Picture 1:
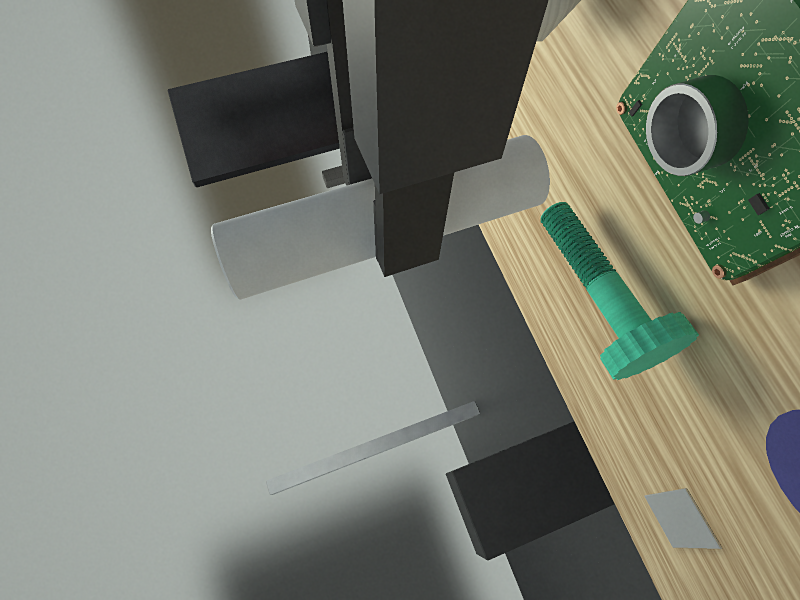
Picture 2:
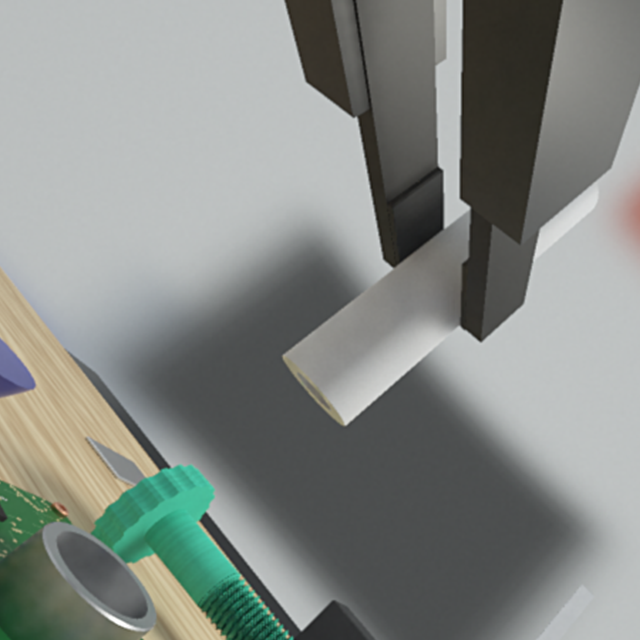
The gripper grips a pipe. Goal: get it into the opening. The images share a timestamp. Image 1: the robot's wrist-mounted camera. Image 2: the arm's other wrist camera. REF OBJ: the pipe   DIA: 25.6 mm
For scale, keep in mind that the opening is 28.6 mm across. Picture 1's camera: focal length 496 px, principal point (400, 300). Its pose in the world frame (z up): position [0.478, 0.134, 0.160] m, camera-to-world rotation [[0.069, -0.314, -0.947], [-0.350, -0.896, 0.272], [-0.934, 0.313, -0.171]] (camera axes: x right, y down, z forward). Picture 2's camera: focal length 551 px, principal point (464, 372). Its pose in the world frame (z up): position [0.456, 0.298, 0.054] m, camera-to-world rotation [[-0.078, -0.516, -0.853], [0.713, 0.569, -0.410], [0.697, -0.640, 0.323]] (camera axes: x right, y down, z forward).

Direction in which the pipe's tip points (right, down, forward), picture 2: [-0.70, 0.64, -0.32]
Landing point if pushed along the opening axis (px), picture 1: (682, 124)
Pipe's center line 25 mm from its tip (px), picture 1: (467, 189)
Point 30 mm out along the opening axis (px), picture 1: (611, 151)
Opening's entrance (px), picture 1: (677, 131)
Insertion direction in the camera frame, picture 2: [-0.70, 0.64, -0.32]
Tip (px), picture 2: (313, 391)

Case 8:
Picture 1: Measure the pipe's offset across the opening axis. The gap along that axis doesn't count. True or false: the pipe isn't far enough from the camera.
True

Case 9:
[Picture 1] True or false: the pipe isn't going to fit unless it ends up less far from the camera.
False
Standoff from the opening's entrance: 66.2 mm
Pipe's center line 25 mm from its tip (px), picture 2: (381, 335)
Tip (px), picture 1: (530, 170)
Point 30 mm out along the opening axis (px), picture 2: (208, 487)
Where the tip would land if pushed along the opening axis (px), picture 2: (95, 572)
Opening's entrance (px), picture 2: (104, 574)

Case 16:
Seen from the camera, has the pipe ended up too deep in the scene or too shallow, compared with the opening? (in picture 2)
Too shallow
